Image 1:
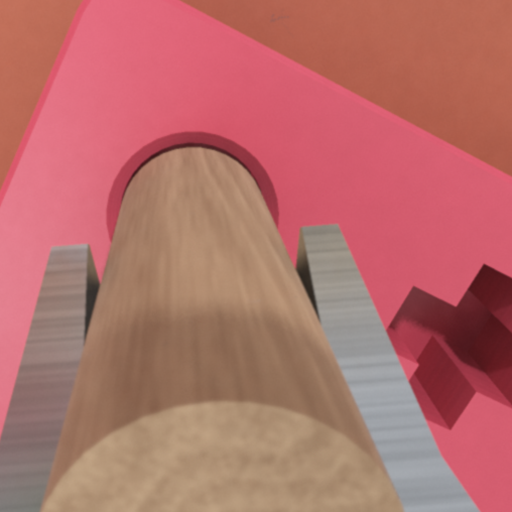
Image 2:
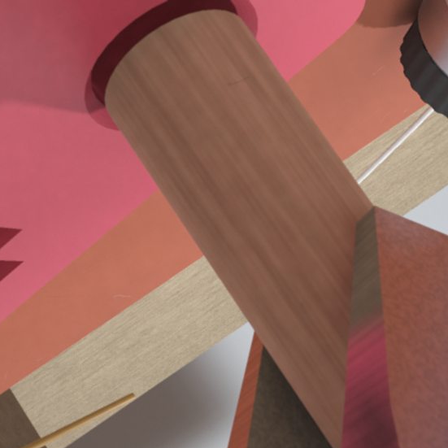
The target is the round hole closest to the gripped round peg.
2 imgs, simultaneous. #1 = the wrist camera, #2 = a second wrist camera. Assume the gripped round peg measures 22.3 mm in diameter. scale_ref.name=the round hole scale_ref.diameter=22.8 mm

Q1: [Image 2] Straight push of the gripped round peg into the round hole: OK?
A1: Yes. It's lined up and straight, so push it straight in.
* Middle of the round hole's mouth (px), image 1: (192, 218)
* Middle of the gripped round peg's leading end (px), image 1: (193, 220)
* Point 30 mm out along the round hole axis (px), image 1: (197, 279)
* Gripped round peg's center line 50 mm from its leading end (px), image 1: (203, 348)
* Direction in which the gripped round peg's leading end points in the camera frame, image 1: [-0.03, -0.34, 0.94]
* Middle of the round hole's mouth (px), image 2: (175, 66)
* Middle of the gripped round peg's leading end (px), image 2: (179, 72)
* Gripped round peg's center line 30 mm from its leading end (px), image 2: (301, 249)
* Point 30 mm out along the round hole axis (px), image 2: (297, 243)
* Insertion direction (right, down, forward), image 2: [-0.57, -0.82, 0.10]
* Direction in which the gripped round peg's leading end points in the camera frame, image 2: [-0.57, -0.82, 0.09]
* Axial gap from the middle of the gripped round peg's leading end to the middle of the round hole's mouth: 1 mm
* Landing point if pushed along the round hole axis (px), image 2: (175, 66)
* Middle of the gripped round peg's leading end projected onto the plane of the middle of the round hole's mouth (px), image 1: (192, 218)
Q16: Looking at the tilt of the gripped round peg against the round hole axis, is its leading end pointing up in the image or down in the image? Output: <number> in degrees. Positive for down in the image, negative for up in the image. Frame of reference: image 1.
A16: 0
